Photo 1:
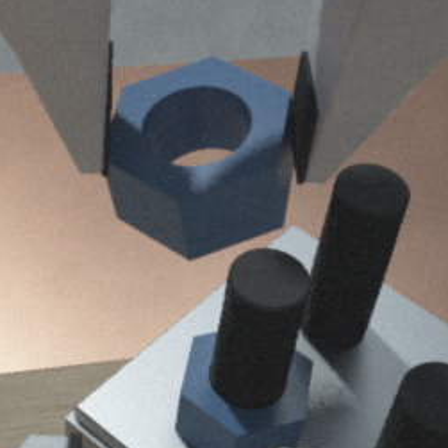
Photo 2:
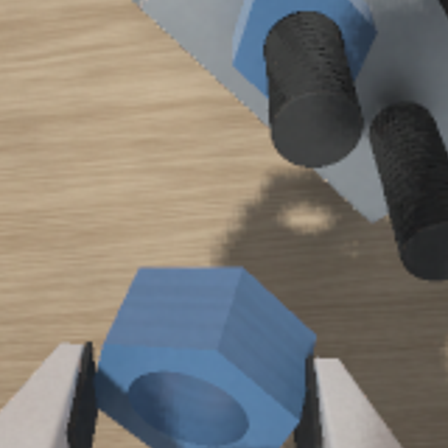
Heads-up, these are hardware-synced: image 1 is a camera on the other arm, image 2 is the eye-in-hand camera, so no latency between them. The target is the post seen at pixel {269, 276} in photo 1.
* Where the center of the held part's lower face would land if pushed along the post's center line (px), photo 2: (219,186)
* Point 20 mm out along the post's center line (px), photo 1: (283,215)
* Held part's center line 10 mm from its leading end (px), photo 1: (201,151)
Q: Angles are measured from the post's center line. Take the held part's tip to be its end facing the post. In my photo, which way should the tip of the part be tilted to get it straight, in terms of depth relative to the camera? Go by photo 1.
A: Toward the camera
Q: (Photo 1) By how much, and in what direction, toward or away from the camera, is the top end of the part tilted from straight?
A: 6.2° toward the camera
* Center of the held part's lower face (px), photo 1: (207,187)
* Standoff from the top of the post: 42.6 mm
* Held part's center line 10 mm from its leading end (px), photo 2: (199,375)
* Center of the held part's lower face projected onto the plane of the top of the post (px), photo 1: (187,326)
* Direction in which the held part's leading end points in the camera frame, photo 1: [0.15, 0.63, 0.76]
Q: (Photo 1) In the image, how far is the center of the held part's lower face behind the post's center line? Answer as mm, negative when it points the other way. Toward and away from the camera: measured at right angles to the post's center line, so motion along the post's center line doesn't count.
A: -19.2
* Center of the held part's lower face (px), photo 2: (214,329)
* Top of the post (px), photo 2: (316,132)
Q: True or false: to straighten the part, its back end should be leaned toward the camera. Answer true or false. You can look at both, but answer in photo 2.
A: true
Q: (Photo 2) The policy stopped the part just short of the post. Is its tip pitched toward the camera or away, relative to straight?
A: Its tip is pitched toward the camera.
